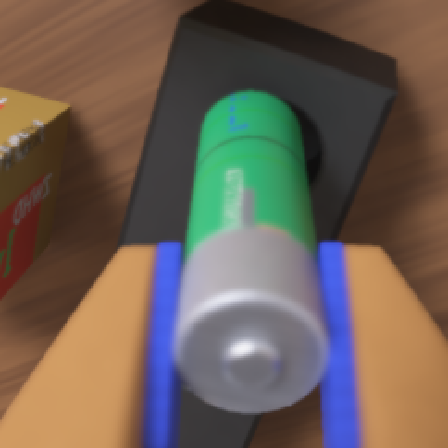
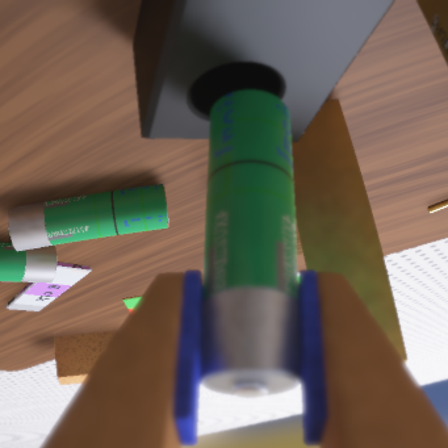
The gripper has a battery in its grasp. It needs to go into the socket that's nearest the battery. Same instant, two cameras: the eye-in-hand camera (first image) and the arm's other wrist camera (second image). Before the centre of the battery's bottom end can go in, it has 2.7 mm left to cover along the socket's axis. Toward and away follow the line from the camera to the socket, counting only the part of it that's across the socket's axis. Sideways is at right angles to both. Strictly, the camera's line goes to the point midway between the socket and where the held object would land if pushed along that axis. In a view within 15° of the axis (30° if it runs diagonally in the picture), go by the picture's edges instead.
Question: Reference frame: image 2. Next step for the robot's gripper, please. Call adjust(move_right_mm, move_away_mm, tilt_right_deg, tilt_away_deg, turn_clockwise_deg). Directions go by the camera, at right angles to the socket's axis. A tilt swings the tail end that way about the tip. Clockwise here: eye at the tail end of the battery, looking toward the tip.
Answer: adjust(-1.5, -3.7, 9, 8, 0)
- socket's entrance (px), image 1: (266, 153)
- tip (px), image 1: (250, 136)
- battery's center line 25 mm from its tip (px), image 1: (251, 221)
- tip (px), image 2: (249, 115)
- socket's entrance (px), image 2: (236, 94)
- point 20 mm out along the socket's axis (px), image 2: (256, 188)
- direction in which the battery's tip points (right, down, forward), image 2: [0.01, -0.95, 0.31]
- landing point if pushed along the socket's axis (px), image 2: (247, 104)
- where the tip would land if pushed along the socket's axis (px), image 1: (253, 130)

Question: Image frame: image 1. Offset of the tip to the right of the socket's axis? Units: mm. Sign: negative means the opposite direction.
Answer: -3.2
